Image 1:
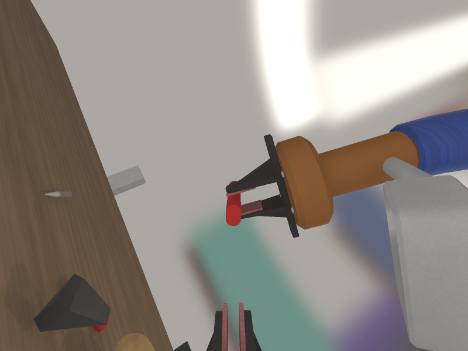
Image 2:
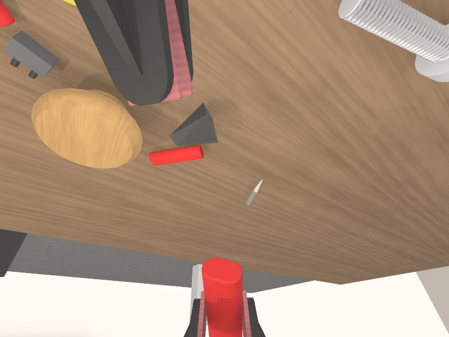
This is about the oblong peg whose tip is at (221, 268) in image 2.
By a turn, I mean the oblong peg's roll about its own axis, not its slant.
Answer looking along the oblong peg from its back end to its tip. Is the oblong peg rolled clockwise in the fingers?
no
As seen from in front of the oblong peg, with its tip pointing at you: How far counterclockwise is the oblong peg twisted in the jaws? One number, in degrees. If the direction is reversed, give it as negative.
-19
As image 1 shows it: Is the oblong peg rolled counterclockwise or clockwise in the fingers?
clockwise
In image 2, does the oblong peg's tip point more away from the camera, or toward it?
toward
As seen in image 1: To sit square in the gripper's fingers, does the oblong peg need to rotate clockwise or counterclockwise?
counterclockwise
